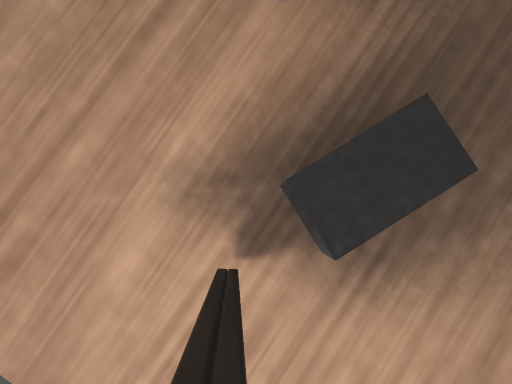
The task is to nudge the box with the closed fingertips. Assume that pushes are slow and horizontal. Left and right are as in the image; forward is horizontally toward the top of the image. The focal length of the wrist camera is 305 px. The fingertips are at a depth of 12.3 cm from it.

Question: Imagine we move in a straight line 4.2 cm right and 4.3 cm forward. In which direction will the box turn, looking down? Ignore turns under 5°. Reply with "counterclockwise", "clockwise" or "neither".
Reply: clockwise

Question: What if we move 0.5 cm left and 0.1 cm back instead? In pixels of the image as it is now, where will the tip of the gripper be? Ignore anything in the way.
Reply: (215, 279)

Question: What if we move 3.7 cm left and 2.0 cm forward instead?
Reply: (137, 225)

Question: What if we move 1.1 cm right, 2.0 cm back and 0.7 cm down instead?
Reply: (255, 321)
